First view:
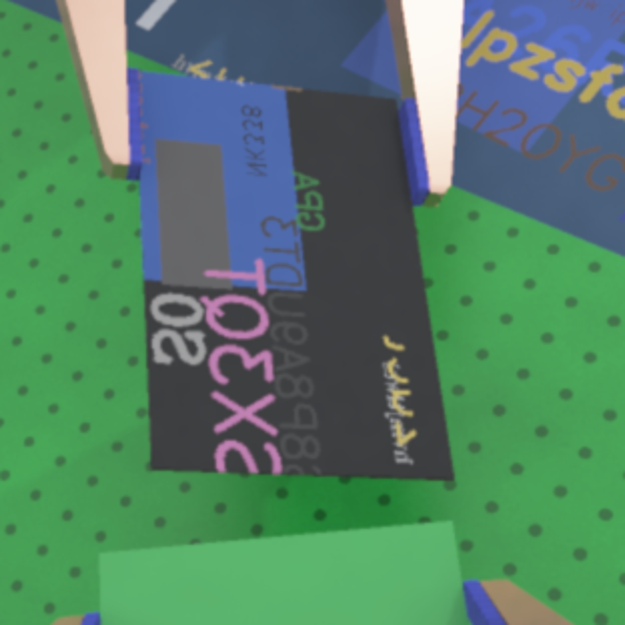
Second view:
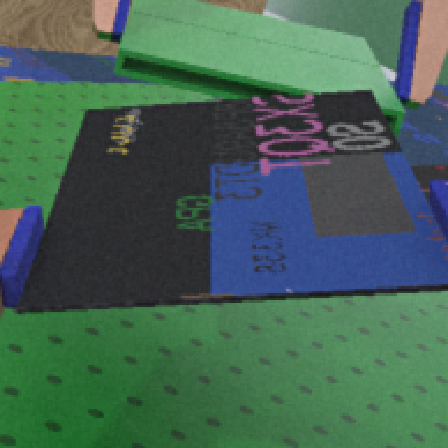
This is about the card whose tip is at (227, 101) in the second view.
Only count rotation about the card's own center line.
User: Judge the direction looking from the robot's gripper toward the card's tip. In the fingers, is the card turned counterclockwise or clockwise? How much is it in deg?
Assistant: 0°

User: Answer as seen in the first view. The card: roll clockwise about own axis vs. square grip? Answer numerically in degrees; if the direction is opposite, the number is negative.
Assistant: 0

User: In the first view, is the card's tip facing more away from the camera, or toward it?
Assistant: Toward
